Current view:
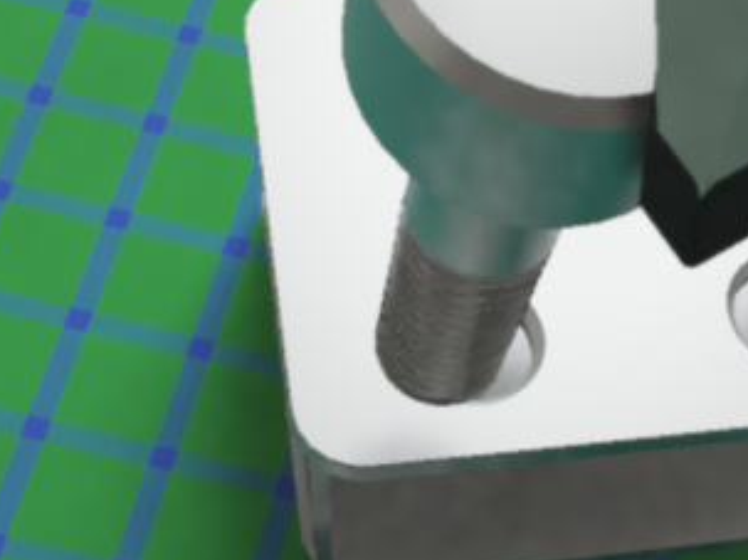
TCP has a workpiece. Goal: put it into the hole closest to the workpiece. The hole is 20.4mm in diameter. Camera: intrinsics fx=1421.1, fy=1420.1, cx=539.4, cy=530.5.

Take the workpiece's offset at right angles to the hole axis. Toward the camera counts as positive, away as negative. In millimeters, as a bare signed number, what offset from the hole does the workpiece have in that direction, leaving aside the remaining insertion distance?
11.5
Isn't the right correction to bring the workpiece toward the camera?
No
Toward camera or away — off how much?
11.5 mm toward the camera.
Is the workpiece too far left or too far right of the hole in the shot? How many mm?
Left, 5.0 mm
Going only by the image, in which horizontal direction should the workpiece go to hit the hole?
Rightward
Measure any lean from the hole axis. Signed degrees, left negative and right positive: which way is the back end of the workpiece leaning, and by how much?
+5°
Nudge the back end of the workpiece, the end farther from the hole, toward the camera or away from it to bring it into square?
Away from it
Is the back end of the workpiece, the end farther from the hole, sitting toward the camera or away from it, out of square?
Toward the camera
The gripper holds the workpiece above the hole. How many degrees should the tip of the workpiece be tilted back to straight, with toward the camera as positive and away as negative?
+6°
